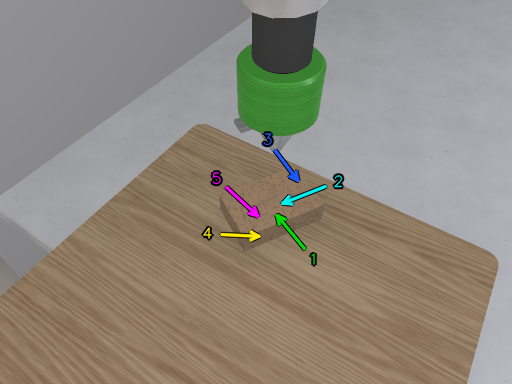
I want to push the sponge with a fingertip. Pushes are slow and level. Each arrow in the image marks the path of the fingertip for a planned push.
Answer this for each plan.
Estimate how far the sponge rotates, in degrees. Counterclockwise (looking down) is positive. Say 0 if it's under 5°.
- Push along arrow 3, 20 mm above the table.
-15
